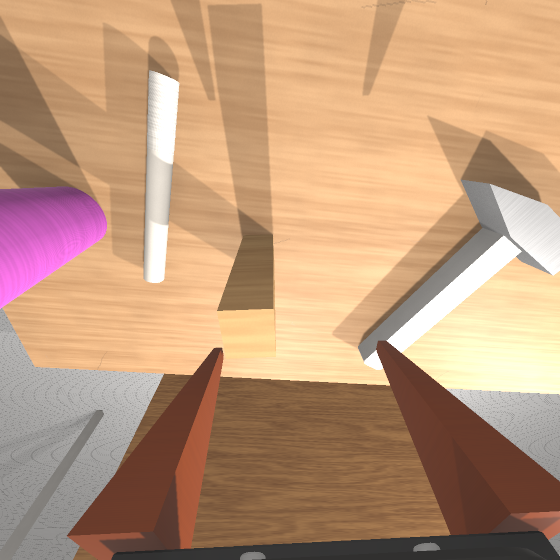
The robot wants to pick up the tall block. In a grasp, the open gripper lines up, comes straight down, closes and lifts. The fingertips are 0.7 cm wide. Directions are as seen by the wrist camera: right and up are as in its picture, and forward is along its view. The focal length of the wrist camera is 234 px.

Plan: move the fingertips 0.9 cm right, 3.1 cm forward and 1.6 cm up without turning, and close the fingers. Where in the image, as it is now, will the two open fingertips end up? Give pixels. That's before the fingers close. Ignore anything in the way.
[248, 311] and [370, 306]

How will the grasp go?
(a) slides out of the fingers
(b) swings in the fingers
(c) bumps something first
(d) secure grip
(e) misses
c

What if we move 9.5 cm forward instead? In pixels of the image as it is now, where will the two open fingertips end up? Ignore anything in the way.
[248, 319] and [333, 315]

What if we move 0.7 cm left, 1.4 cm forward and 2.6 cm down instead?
[216, 389] and [354, 383]
